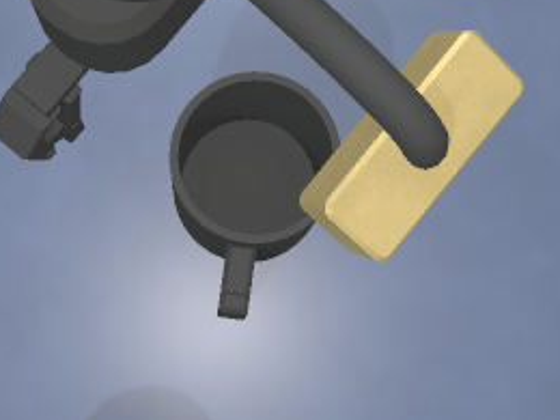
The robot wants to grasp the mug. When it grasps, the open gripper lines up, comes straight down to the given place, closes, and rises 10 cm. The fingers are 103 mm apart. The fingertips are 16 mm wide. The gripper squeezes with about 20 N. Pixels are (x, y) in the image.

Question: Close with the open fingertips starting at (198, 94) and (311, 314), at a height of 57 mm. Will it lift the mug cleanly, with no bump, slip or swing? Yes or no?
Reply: Yes
